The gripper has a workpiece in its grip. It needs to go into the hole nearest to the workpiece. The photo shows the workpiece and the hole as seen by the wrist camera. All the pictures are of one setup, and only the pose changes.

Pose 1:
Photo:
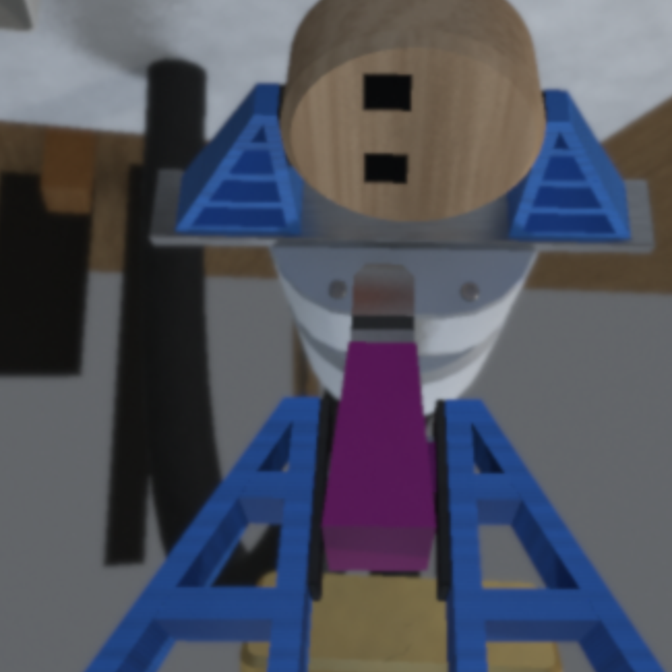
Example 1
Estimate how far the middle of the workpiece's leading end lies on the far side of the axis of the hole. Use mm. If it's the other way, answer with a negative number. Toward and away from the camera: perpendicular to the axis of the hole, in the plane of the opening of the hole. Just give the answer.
0
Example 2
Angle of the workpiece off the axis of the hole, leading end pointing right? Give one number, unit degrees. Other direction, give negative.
0
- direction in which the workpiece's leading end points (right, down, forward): [0.00, -0.79, 0.61]

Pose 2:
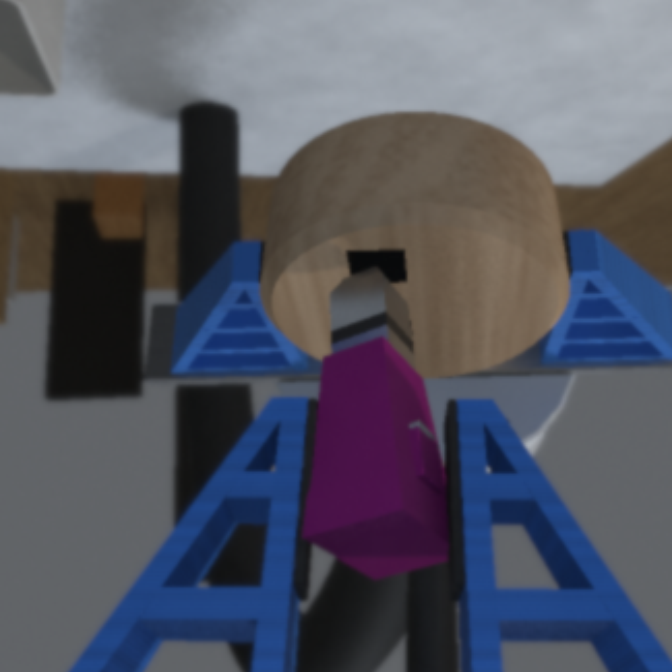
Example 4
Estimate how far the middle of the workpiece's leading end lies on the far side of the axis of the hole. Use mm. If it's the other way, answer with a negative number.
0
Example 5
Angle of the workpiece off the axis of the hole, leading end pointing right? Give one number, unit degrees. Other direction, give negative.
-5
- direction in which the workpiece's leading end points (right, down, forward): [-0.09, -0.74, 0.66]
